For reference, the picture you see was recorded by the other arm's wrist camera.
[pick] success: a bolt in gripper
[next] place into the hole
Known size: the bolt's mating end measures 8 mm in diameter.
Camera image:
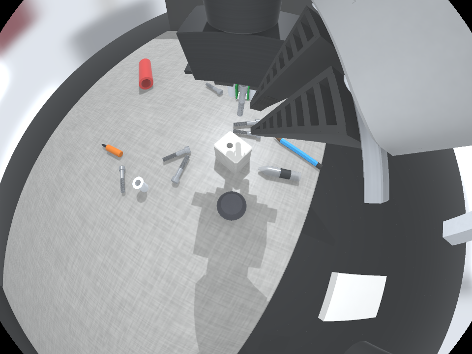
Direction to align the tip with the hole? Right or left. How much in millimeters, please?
13 mm left
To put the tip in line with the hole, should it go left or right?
Left
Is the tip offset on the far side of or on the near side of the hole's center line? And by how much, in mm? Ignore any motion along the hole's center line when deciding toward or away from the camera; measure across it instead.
26 mm to the far side
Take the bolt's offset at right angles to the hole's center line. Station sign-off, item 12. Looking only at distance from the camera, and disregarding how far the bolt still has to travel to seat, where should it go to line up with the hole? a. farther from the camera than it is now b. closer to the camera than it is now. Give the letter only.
b
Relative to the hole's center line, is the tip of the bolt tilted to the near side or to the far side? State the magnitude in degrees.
1.7 degrees to the near side
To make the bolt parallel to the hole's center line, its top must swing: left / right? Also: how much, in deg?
2.4 degrees left
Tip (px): (239, 114)
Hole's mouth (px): (229, 145)
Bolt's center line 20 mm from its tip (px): (241, 103)
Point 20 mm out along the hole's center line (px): (229, 137)
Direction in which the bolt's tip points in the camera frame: [-0.07, 0.41, 0.91]
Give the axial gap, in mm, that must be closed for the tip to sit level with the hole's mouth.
Hard to tell at this size: about 29 to 55 mm. A closer look would settle it.
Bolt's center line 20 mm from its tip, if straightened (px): (240, 104)
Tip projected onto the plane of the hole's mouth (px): (238, 132)
